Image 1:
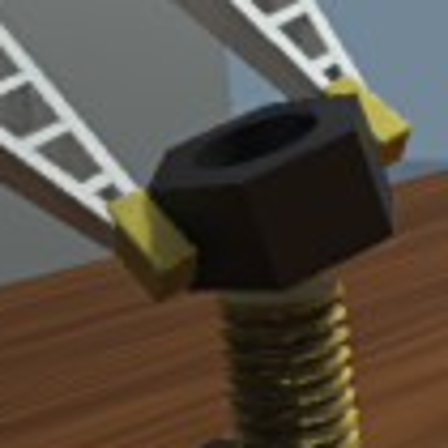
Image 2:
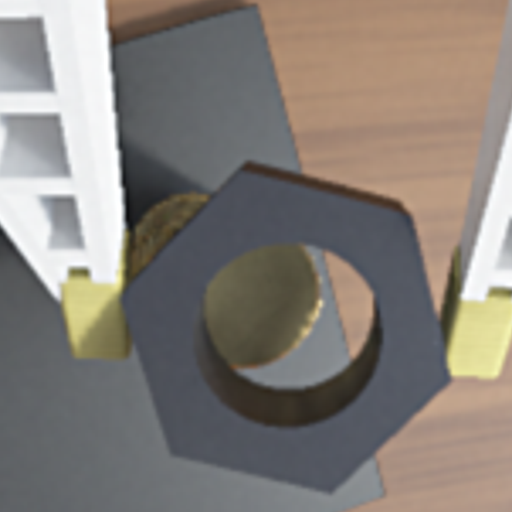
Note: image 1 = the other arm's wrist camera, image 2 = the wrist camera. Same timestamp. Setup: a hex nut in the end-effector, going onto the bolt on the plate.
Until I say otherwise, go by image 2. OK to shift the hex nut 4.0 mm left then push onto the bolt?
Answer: Not yet. Tilt the hex nut's tail end 16.3 degrees right, pivoting on its leading end. Then make that move, and slide it straight on.
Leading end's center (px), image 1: (291, 240)
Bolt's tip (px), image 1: (278, 289)
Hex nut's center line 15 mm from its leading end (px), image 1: (264, 166)
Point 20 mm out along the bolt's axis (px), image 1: (266, 181)
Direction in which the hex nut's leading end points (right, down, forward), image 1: [0.36, 0.92, 0.17]
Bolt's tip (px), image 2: (248, 296)
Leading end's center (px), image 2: (288, 307)
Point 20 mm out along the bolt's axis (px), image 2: (283, 322)
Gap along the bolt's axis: 8.4 mm
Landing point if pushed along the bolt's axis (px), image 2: (273, 296)
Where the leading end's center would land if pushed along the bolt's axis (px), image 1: (296, 285)
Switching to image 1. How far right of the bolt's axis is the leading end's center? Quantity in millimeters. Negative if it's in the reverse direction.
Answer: 3.4
